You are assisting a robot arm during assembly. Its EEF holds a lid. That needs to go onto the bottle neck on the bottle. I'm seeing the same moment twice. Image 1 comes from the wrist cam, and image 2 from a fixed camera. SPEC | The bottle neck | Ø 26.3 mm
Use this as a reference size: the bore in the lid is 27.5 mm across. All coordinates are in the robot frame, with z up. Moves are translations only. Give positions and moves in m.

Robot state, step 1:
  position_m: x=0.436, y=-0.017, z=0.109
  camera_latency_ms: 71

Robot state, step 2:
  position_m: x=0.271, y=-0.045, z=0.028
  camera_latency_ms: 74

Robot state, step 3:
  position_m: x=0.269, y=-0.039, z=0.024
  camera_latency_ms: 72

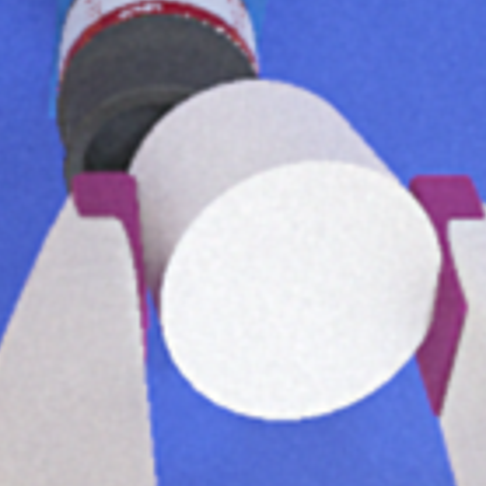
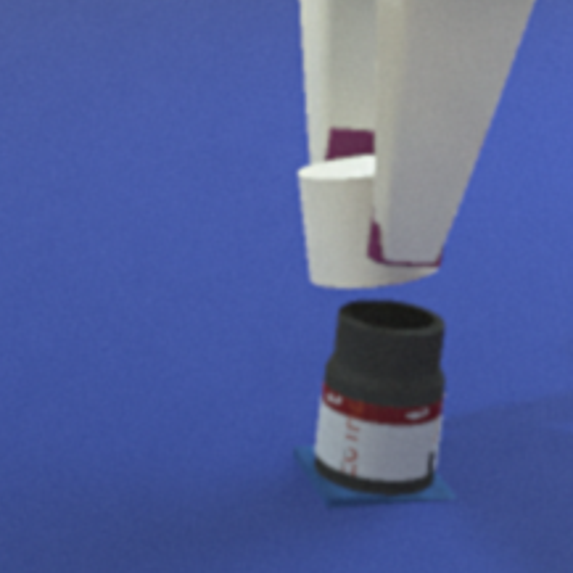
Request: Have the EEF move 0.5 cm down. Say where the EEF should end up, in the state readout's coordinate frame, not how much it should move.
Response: x=0.269, y=-0.039, z=0.019
